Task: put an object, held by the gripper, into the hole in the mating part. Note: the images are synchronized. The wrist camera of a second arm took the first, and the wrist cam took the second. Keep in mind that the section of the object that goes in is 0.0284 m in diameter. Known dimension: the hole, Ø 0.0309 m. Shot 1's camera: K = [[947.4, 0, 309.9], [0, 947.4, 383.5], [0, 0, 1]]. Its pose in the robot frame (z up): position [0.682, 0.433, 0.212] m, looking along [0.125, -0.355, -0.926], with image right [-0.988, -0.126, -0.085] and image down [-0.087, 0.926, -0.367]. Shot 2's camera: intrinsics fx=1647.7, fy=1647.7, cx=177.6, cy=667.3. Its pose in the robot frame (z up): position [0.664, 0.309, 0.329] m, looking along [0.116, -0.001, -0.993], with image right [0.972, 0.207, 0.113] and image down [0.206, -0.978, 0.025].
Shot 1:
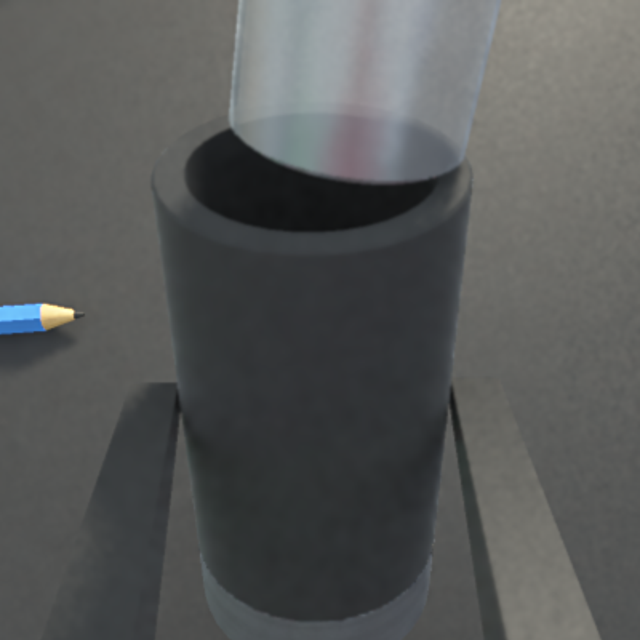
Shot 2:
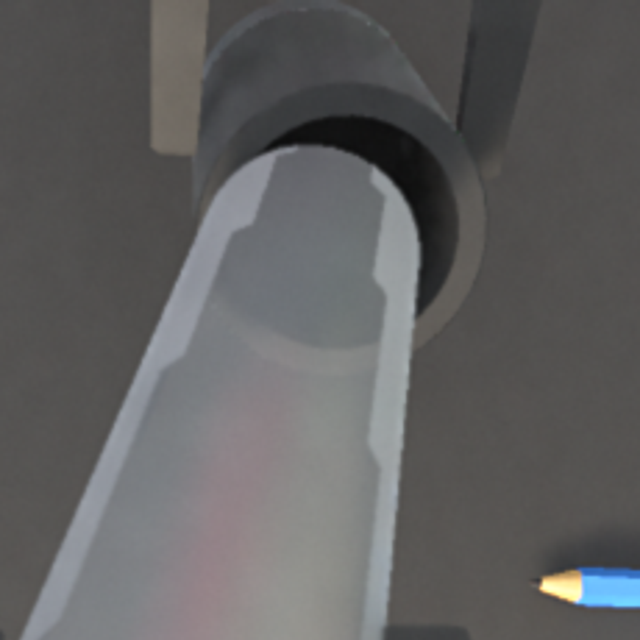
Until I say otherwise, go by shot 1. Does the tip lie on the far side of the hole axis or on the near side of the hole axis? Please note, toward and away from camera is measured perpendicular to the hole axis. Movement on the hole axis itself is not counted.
far side
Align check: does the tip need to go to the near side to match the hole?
yes
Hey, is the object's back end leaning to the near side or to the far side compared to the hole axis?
far side
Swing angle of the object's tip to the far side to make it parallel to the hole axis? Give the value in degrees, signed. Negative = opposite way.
5
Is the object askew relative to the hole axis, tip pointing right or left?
left
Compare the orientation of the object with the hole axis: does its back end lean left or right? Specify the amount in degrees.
8 deg right
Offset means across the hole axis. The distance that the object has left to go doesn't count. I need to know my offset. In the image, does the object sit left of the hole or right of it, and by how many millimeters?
Right of it, 4 mm
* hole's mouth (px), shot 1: [311, 166]
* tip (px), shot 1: [346, 138]
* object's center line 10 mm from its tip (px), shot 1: [360, 54]
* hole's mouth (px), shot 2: [341, 236]
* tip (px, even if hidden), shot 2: [309, 253]
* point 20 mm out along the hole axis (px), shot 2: [355, 280]
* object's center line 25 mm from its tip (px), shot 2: [290, 324]
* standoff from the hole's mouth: 3 mm
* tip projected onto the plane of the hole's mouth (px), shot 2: [307, 247]
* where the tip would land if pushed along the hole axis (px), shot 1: [346, 159]
